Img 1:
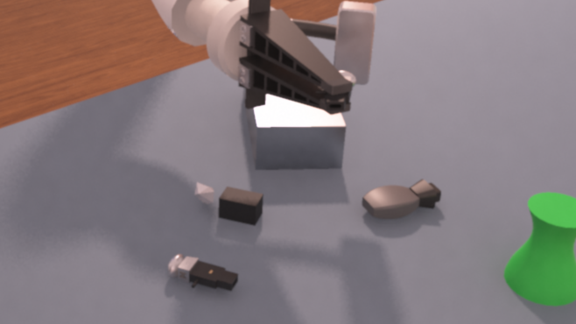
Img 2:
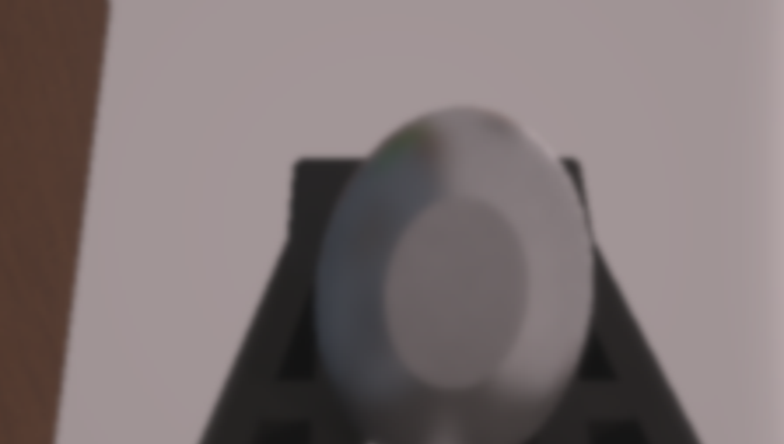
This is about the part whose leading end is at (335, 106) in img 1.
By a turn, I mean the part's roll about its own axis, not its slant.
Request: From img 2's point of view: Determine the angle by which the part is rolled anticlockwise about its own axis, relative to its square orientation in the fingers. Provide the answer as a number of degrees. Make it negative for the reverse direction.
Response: -6.9
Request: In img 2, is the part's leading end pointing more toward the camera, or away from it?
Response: away
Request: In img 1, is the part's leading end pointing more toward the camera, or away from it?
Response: toward
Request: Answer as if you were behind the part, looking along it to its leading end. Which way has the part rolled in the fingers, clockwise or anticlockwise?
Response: clockwise
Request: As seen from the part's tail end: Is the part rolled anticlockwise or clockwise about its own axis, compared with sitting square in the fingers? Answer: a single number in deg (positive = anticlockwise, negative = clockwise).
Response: -6.9
